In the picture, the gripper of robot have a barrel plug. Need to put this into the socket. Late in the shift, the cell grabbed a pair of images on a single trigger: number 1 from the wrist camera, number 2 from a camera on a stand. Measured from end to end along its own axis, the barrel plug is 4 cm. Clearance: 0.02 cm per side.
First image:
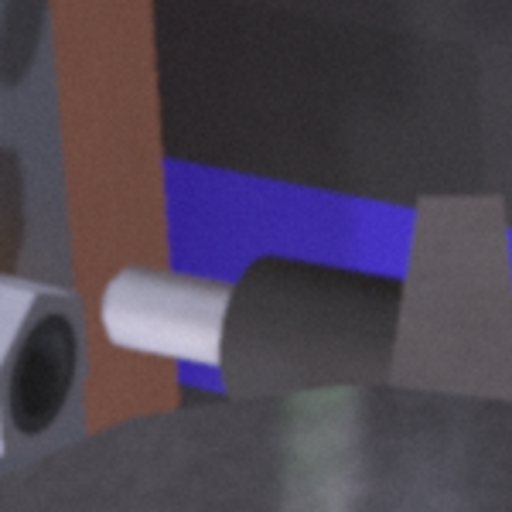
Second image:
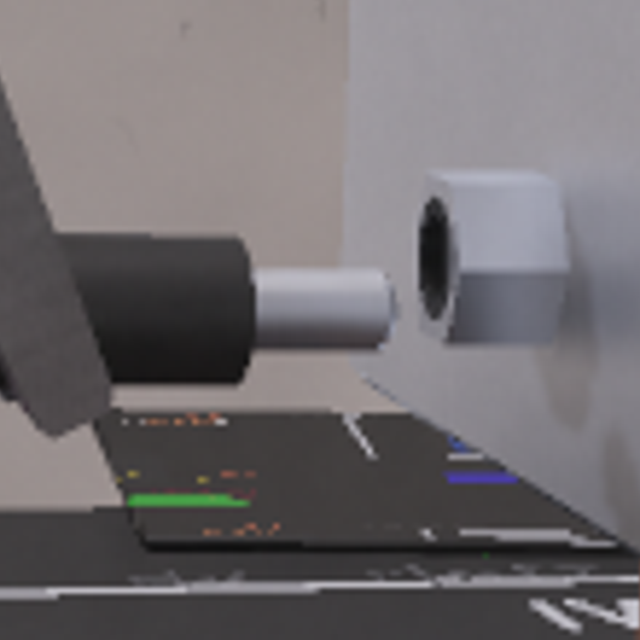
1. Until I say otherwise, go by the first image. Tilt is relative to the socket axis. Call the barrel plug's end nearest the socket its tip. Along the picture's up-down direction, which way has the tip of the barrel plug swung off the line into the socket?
Downward
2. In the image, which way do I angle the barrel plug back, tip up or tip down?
Tip up
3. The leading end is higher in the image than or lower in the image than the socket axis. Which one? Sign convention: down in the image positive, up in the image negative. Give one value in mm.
-5.9
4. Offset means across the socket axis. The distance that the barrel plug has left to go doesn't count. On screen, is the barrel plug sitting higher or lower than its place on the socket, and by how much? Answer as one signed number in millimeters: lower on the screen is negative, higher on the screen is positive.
+5.9 mm
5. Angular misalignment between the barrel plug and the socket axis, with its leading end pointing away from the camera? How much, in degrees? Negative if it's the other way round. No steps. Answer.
3
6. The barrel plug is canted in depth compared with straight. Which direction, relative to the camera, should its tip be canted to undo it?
Toward the camera
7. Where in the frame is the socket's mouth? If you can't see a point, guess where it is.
(43, 374)
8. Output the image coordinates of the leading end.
(117, 302)
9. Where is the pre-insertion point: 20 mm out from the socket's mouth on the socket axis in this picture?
(300, 441)
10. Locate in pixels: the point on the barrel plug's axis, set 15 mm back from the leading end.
(310, 340)
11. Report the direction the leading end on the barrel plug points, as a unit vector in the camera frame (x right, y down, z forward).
[-0.89, -0.12, 0.44]
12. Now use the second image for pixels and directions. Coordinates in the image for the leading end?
(388, 311)
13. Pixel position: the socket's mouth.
(435, 258)
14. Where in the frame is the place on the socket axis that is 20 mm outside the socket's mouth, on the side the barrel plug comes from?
(151, 258)
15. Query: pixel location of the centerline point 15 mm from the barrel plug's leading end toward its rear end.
(175, 310)
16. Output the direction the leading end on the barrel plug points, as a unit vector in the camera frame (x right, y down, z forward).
[0.94, -0.01, 0.33]
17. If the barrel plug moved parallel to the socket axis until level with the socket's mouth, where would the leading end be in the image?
(454, 310)
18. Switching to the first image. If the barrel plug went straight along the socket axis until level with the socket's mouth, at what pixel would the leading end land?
(59, 288)
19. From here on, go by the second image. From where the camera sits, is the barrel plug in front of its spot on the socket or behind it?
in front
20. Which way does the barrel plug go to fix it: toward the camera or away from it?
Away from the camera, 4.8 mm.
